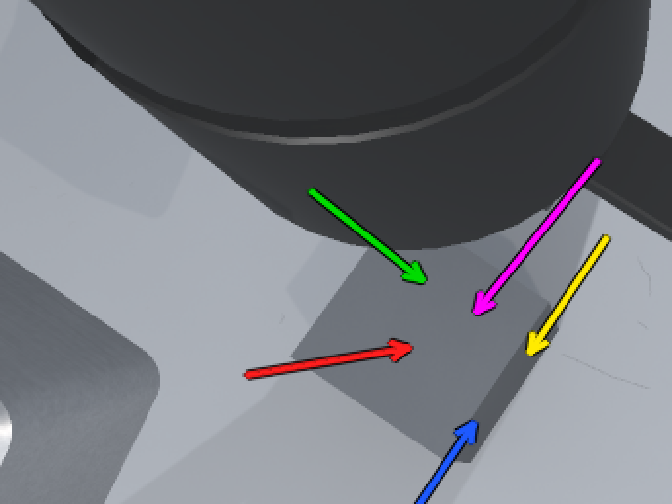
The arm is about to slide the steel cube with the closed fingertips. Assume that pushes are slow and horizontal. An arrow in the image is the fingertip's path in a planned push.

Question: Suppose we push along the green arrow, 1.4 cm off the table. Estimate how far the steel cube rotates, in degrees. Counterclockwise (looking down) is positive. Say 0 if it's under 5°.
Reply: -14

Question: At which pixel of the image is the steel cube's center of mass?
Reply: (436, 341)

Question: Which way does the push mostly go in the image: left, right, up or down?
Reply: right

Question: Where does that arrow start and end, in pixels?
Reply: From (311, 191) to (422, 280)
